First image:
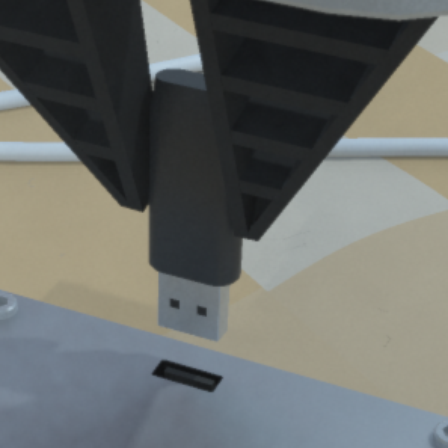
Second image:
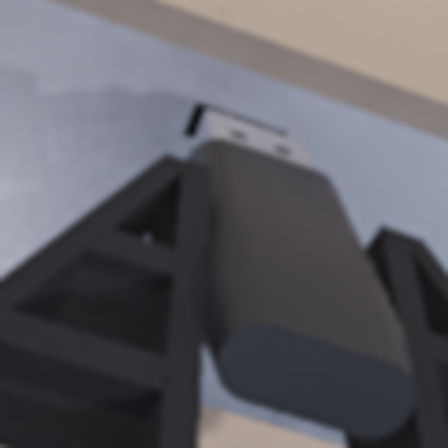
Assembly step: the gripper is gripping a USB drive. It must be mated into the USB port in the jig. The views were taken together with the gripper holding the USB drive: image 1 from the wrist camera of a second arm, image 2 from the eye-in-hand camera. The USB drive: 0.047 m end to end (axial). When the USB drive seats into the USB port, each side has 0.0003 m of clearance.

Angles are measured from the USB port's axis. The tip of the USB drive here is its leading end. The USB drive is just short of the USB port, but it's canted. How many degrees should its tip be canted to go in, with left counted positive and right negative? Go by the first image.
-2.5°
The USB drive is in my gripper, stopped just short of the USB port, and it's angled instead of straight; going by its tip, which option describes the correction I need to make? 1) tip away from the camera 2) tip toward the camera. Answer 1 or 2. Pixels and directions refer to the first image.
1
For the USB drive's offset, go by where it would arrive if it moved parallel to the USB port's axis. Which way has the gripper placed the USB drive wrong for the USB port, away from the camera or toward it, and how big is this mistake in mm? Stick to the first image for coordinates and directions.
Away from the camera, 3.3 mm.
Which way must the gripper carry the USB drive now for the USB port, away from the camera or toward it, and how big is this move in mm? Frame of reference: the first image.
Toward the camera, 3.3 mm.
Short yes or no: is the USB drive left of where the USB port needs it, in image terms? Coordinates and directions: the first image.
No
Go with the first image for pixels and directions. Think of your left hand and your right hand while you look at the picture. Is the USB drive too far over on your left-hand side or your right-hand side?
It's too far over on the right-hand side.
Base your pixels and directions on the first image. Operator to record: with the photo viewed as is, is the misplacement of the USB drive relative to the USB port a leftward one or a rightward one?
Rightward
